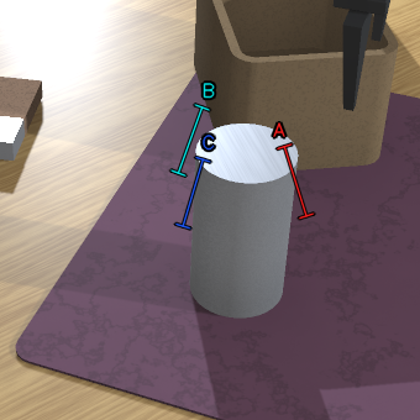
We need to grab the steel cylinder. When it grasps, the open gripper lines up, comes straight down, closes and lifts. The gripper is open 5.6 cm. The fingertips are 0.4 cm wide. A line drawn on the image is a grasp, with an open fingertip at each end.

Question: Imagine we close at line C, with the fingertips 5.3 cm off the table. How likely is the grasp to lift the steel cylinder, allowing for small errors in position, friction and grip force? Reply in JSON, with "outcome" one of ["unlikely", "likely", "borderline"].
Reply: {"outcome": "unlikely"}
